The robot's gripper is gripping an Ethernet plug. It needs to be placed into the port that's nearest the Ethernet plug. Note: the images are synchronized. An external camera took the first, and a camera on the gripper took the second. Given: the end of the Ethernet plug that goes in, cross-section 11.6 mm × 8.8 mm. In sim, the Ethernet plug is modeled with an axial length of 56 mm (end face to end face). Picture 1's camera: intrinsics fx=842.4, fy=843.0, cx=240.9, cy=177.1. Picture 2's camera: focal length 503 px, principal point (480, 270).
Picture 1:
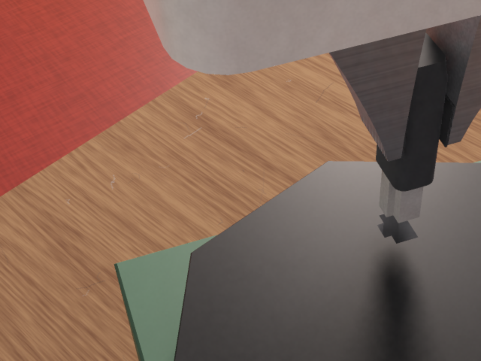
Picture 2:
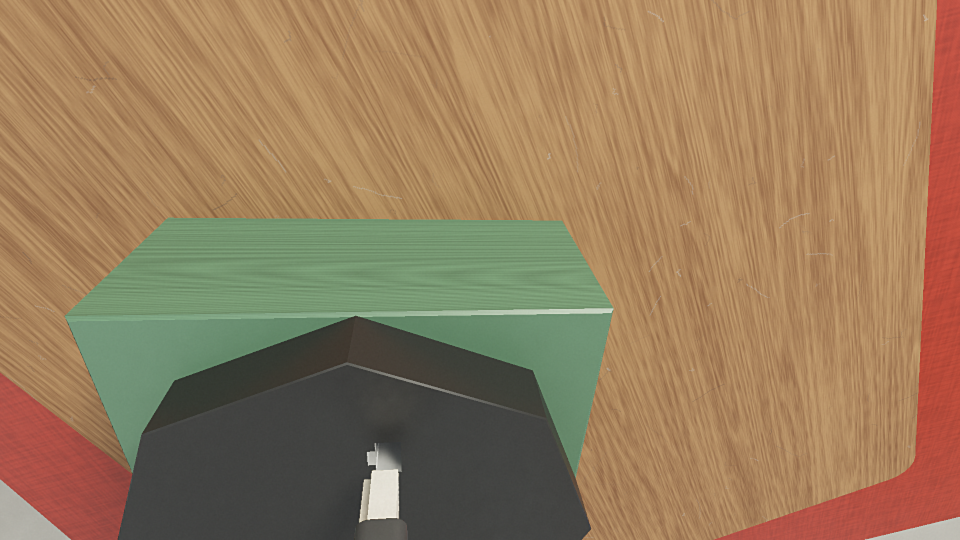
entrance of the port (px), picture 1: (398, 226)
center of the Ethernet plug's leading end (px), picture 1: (399, 206)
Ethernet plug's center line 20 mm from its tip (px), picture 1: (405, 156)
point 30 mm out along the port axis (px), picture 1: (406, 152)
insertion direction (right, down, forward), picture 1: [0.06, 0.71, 0.70]
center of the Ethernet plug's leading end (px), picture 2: (386, 484)
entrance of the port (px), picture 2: (388, 457)
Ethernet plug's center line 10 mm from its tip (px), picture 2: (383, 519)
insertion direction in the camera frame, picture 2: [-0.10, -0.50, 0.86]
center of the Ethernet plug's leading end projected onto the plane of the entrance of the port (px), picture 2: (387, 457)
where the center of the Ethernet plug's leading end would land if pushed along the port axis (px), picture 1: (397, 226)
